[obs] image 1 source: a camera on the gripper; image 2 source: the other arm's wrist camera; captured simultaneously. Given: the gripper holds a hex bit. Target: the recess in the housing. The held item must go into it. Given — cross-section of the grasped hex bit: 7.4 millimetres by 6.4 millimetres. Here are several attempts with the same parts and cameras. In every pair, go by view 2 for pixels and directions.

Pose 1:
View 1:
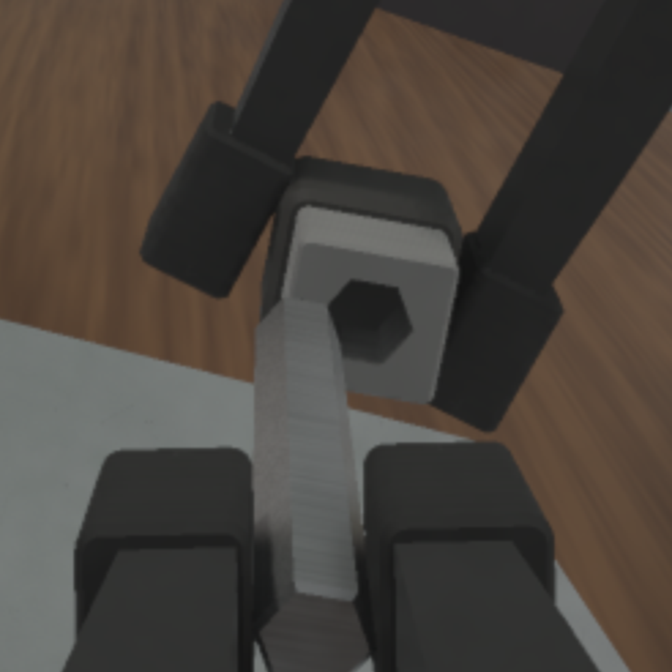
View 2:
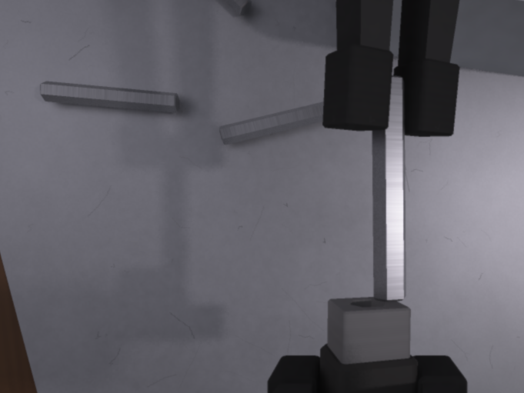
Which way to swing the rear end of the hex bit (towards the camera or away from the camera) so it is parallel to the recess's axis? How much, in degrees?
1 degree towards
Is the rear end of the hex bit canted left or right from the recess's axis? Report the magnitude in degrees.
1 degree left
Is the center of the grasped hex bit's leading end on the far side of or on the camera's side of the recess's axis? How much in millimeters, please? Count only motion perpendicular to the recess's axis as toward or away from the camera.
4 mm to the far side

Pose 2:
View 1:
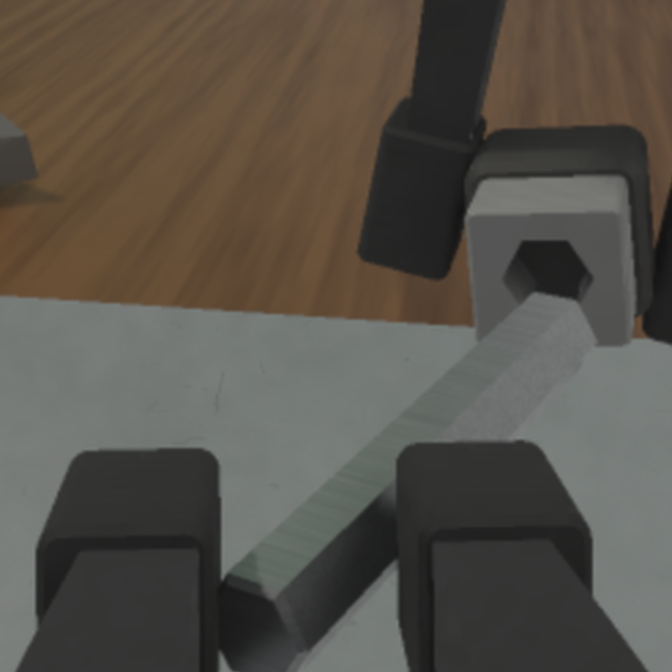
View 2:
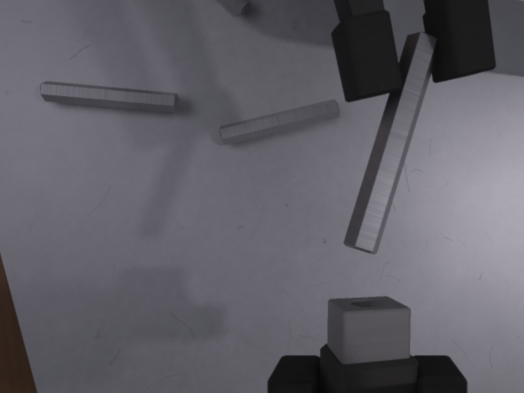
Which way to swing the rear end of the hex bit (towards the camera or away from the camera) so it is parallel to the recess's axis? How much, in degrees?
6 degrees towards
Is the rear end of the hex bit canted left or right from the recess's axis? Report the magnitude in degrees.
16 degrees right

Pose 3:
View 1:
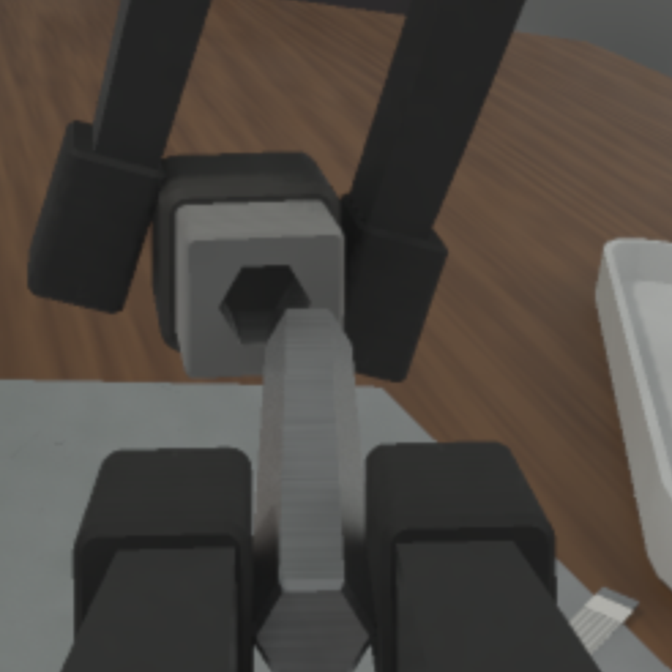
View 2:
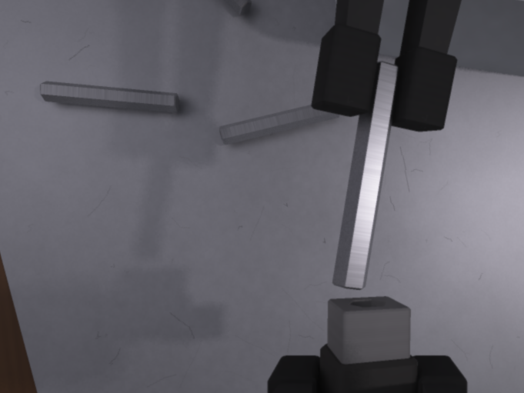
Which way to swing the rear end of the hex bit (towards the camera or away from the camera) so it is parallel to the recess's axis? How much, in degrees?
2 degrees towards
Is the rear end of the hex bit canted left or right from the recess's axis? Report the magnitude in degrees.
8 degrees right
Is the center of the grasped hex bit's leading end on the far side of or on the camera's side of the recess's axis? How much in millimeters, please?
1 mm to the far side

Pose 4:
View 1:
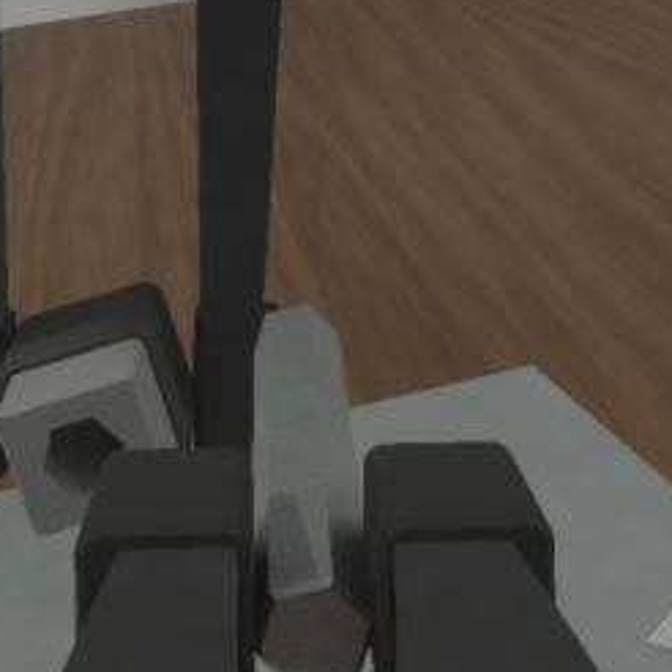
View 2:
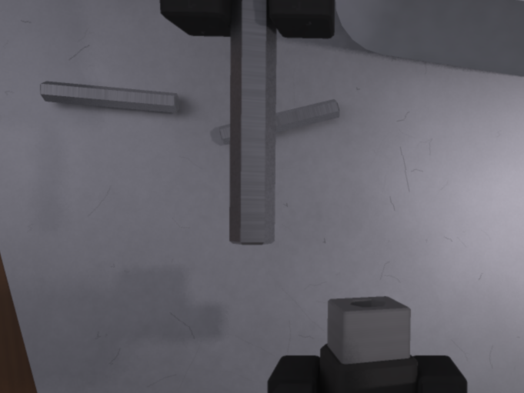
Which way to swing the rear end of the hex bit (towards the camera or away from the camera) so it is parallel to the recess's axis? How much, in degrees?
0 degrees
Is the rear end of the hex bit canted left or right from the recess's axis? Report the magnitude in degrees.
0 degrees
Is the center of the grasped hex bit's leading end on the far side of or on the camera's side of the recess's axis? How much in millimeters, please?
14 mm to the camera's side
